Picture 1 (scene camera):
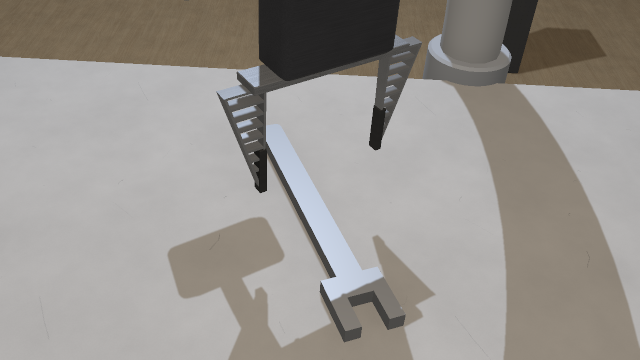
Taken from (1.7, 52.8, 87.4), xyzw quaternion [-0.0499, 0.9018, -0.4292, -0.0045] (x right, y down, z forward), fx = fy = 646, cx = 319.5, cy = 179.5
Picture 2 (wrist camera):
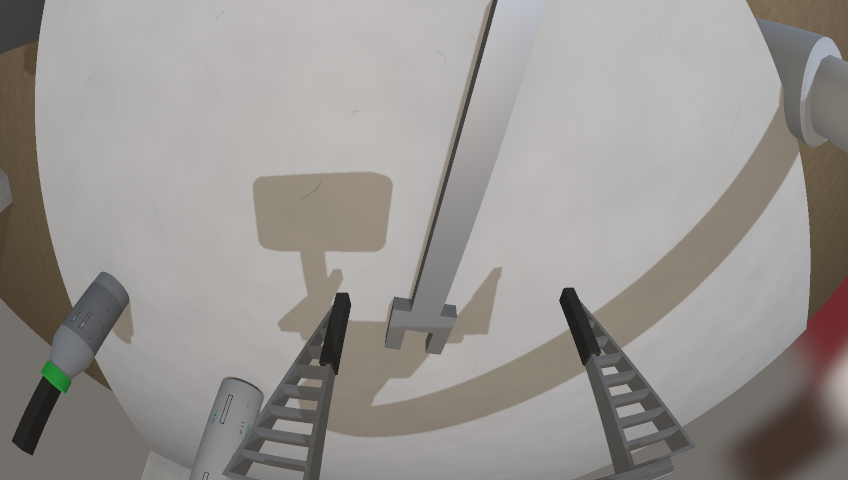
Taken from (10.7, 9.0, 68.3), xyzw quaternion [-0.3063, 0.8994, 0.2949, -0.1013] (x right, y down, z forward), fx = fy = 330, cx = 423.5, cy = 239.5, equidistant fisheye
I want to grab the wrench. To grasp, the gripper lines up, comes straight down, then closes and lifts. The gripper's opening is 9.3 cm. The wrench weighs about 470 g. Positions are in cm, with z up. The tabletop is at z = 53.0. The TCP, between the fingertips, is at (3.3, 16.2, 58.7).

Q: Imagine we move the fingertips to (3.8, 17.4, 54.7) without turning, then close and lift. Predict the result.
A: The fingers miss it, and close on air.

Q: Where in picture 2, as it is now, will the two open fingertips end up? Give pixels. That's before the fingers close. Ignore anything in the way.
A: (344, 254) and (515, 251)

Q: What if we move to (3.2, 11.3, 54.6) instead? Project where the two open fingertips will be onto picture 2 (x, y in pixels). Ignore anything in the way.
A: (420, 175) and (604, 179)

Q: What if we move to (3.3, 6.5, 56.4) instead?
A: (499, 102) and (687, 127)

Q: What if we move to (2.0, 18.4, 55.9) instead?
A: (360, 293) and (528, 290)

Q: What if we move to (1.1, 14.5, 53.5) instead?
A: (417, 230) and (576, 229)

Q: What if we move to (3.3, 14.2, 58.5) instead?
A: (373, 269) and (592, 264)

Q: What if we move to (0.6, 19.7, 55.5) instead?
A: (370, 311) and (525, 307)

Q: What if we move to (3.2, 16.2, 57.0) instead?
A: (359, 273) and (551, 269)

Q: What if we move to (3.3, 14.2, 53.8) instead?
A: (384, 209) and (558, 208)
